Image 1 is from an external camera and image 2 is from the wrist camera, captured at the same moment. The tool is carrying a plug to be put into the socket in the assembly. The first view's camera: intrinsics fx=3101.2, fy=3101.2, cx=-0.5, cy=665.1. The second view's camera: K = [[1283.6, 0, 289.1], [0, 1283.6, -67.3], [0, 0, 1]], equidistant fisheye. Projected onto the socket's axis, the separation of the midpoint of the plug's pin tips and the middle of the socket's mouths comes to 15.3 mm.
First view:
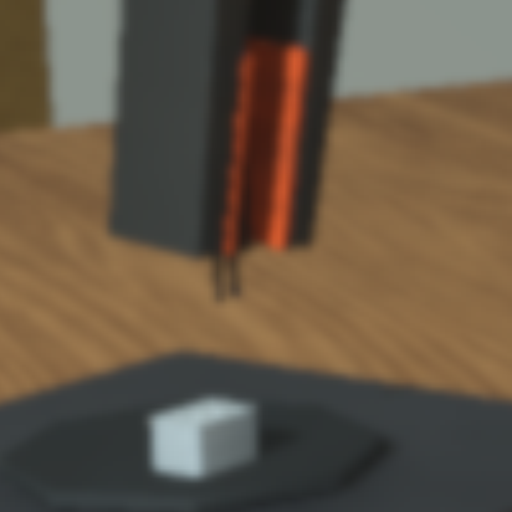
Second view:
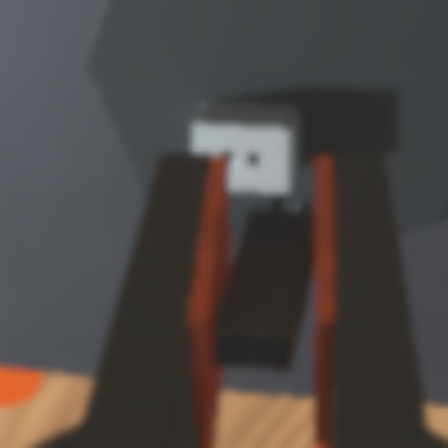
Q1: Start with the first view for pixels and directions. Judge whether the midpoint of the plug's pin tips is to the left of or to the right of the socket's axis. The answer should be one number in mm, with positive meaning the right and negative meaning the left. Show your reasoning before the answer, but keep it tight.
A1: Tip at [227, 298], socket at [203, 413]
Gap along the axis ≈ 15.3 mm
Pushed straight in, it lands at [232, 398]
Its miss has a component of 30.0 px to the right
Scale that way ≈ 6.7 px/mm
Offset = 30.0 / 6.7 = 4.5 mm
Answer: 4.5
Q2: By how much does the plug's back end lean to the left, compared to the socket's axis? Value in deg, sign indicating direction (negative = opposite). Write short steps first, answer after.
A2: Tip at [227, 298]
10 mm back along its center line: [222, 232]
If it were straight, that would be at [224, 232]
The difference has a component of 1.4 px to the left
At about 6.76 px/mm, that's 1.4 / 6.76 = 0.2 mm
Its back end leans asin(0.2 / 10) = 1° that way, so its tip points to the right
Answer: 1
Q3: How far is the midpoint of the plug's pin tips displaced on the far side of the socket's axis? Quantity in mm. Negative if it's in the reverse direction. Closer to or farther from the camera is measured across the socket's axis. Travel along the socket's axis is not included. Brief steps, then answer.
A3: The first view: tip at [227, 298], socket at [203, 413]
The second view: tip at [291, 202], socket at [241, 158]
Let g be the gap along the axis, d the offset away from the first view's camera, and s the offset to the right in the first view
s ≈ 4.5 mm
In the first view it looks 16.8 mm out along the axis: 0.97 g + 0.24 d = 16.8
In the second view it looks 2.8 mm out along the axis: 0.47 g - 0.79 d + 0.4 s = 2.8
Solving: g = 15.4 mm, d = 7.9 mm
Answer: 7.9
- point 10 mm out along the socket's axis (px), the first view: [200, 347]
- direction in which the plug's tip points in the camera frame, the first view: [0.09, 0.96, 0.28]
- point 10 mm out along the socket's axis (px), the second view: [228, 193]
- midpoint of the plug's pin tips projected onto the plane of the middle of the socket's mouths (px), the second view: [306, 147]
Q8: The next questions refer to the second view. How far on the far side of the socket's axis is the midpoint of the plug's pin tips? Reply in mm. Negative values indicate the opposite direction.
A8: -4.6
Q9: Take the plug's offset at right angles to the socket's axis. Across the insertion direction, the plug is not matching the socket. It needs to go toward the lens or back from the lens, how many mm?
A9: Back from the lens, 4.6 mm.
